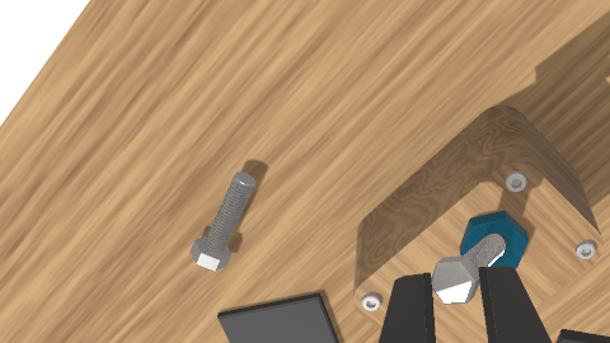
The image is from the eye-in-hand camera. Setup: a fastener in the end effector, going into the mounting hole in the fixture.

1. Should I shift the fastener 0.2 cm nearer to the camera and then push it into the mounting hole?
No. That move goes the wrong way. Tilt the fastener's back end 21° to the right and 20° further from the camera, pivoting on its tip. Shift the fastener 0.2 cm further from the camera. Then slide it straight in.
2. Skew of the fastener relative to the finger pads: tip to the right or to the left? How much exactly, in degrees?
22° right
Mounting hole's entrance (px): (494, 248)
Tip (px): (494, 245)
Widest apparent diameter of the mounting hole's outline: 26 px
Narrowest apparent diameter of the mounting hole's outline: 22 px
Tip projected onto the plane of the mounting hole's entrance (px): (494, 241)
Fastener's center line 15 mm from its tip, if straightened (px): (501, 280)
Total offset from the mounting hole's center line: 0.2 cm
